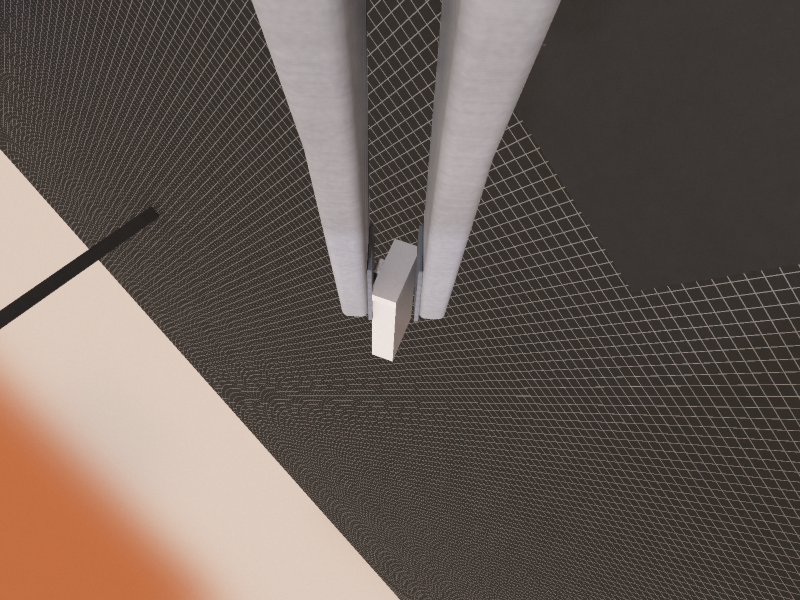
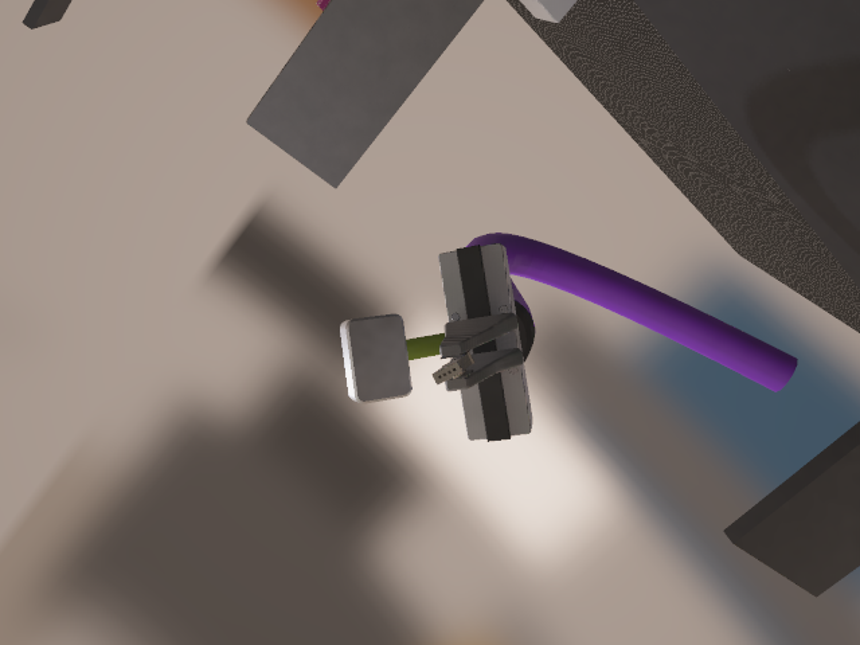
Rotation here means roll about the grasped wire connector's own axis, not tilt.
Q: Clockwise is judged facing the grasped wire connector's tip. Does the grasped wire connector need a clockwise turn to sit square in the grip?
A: yes
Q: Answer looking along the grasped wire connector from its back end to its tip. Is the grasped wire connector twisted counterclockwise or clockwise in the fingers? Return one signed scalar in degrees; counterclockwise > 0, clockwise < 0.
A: -19
